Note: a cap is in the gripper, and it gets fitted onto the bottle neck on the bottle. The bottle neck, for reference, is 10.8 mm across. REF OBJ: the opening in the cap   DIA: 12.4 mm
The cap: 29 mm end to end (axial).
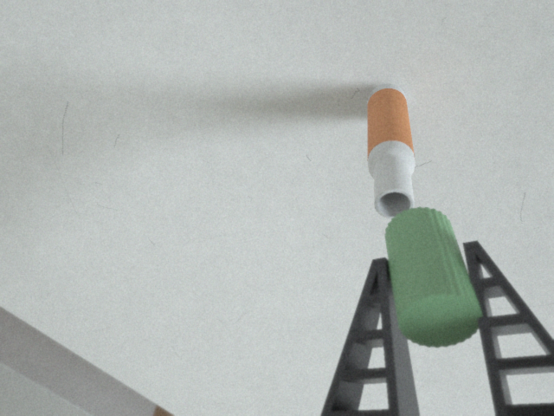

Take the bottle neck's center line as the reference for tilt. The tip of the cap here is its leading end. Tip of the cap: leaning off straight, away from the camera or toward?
Away
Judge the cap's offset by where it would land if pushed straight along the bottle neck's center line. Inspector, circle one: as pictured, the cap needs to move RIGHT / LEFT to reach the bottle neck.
Left
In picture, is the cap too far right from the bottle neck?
Yes
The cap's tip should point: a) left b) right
b
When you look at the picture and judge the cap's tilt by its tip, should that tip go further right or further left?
The tip should go further right.
